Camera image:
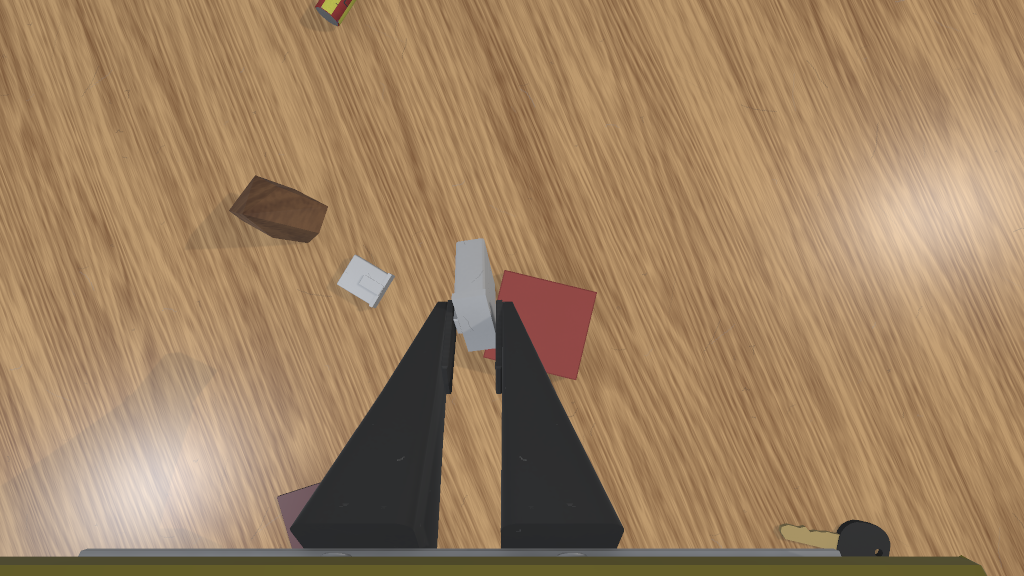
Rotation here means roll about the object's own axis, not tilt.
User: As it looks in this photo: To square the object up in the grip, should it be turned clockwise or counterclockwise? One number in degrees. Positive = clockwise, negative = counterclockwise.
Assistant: 9

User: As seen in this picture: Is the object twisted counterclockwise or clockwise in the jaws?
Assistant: Counterclockwise

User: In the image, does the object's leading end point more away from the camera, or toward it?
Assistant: Away
